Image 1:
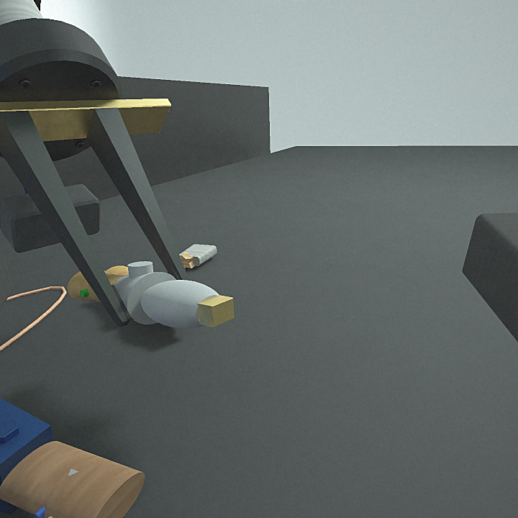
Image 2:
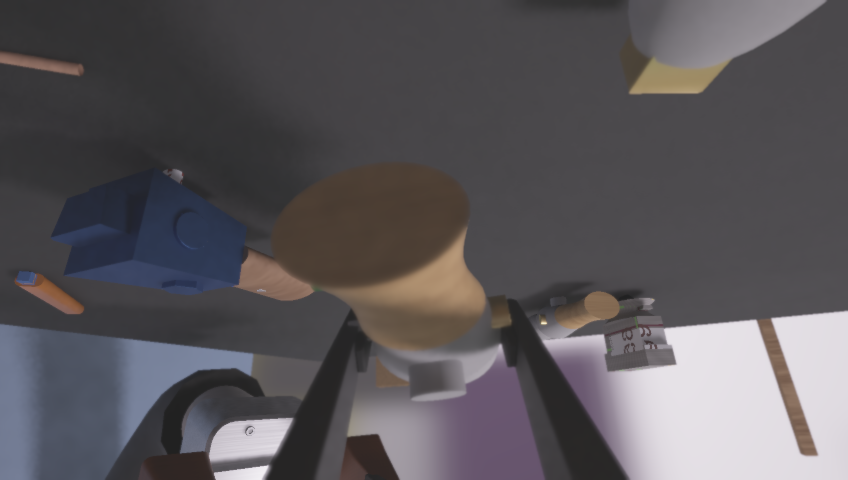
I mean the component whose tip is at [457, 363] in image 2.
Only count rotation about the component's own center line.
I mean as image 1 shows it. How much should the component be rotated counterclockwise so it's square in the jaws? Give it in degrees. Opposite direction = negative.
4
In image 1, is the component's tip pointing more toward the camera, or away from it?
Toward
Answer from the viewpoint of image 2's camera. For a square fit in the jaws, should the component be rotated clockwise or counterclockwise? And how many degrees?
Clockwise, 4°
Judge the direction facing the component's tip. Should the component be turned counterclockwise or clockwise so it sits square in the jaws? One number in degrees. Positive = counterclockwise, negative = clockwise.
4
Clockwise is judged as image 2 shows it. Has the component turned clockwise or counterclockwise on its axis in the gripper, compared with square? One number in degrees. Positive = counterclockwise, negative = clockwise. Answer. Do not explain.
4
